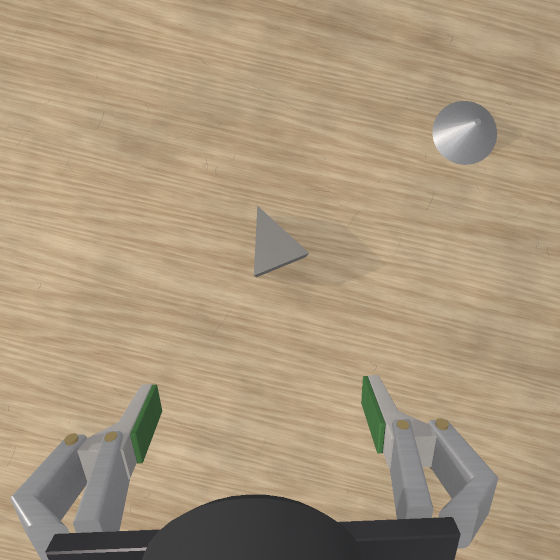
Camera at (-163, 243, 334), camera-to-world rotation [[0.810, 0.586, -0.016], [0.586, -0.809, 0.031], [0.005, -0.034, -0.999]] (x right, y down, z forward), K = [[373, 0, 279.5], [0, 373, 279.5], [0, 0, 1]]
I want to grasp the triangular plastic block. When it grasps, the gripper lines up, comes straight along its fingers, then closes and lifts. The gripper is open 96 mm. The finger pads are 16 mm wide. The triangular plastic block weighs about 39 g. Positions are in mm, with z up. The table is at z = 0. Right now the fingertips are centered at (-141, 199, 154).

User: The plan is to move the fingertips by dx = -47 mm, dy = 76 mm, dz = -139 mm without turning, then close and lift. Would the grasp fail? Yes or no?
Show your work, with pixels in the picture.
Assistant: Open fingertips: (219, 246) and (331, 242)
Their height above the table: 15 mm
Way in: clear.
The fingers overlap it by 26 mm from their tips.
Width at the pads: 44 mm
Once gripped, the pads press on it head-on.
Weight: about 39 g
Center of mass: (273, 247)
The pads can hold that.
Answer: No
